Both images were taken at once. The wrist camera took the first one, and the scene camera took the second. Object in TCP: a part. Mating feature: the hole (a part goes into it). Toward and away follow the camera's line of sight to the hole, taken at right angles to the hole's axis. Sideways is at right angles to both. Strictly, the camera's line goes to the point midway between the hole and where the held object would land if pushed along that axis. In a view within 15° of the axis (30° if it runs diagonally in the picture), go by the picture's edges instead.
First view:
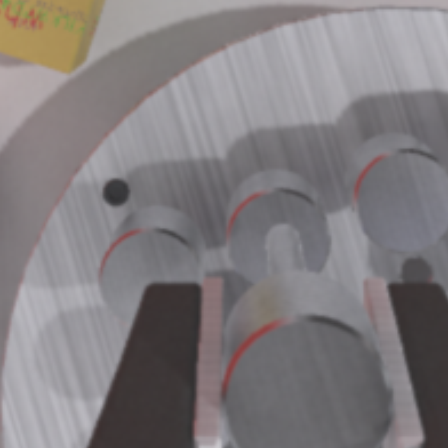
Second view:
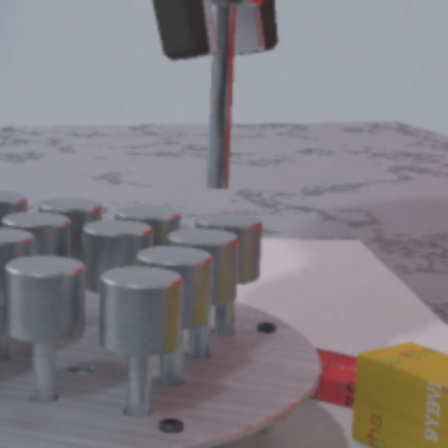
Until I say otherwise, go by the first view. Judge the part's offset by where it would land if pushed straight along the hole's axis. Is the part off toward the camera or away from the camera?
toward the camera
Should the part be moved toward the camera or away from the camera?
away from the camera
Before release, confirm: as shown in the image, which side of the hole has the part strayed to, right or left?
Left
